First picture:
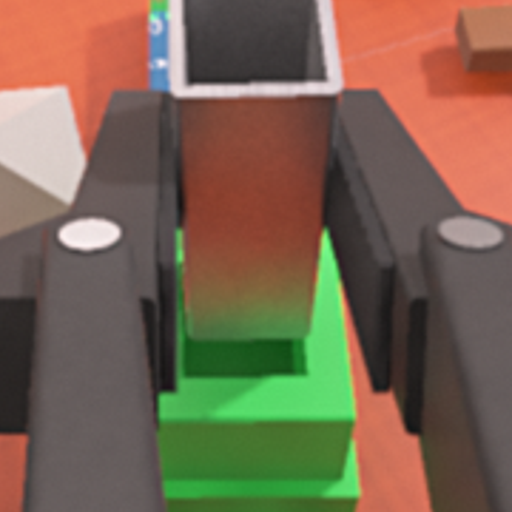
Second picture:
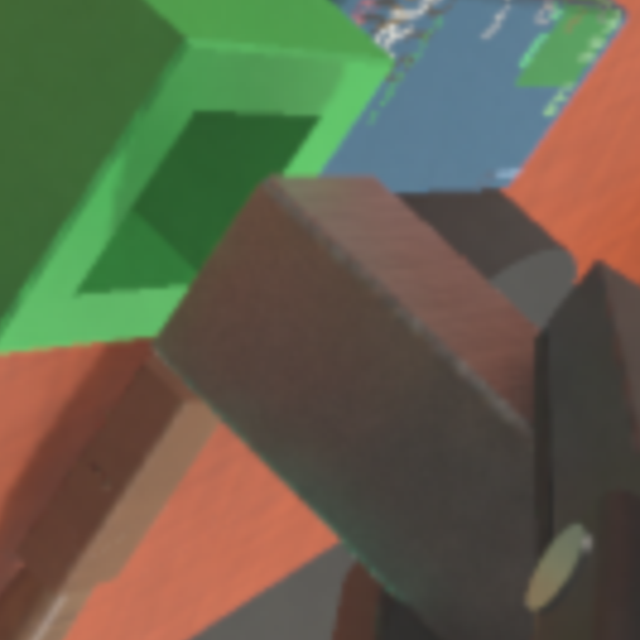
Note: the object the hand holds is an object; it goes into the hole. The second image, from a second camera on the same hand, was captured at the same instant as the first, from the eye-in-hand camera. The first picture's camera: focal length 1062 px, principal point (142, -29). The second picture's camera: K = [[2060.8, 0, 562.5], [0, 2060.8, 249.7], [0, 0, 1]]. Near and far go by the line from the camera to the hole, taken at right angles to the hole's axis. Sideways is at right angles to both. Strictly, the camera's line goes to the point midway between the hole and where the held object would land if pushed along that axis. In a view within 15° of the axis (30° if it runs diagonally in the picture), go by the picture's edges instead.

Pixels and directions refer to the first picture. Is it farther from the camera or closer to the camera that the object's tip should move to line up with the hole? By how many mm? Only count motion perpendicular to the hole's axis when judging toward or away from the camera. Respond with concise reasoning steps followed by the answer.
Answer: The first picture: leading end at (246, 281), hole at (241, 317)
The second picture: leading end at (267, 261), hole at (202, 202)
Let g be the gap along the axis, d the offset away from the first picture's camera, and s the offset to the right in the first picture
s ≈ 0.6 mm
In the first picture it looks 4.3 mm out along the axis: 0.43 g + 0.9 d = 4.3
In the second picture it looks 5.9 mm out along the axis: 0.9 g + 0.41 d + 0.15 s = 5.9
Solving: g = 5.5 mm, d = 2.2 mm
Answer: closer, 2.2 mm
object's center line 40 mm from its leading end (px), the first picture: (250, 85)
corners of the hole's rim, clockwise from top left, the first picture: (179, 262), (297, 260), (308, 377), (180, 378)
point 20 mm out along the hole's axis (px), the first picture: (242, 237)
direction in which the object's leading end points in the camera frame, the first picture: [0.06, 0.69, 0.73]
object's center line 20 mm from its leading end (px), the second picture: (468, 457)
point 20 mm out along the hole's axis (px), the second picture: (401, 396)
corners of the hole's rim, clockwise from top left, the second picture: (194, 109), (323, 116), (208, 284), (72, 295)
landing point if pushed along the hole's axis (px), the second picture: (214, 210)
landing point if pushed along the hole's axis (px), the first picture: (246, 301)
